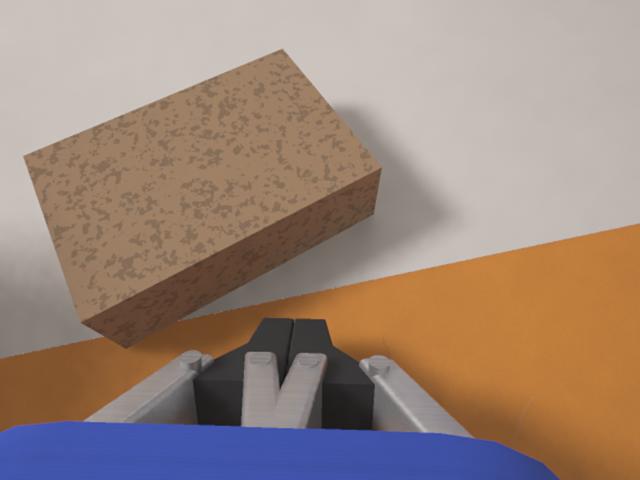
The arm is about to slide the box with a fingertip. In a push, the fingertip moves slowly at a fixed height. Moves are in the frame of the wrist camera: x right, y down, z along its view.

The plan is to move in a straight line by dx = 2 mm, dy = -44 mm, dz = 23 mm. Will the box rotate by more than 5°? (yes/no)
yes

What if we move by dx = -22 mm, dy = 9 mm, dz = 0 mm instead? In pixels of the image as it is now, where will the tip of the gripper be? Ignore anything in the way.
(211, 378)
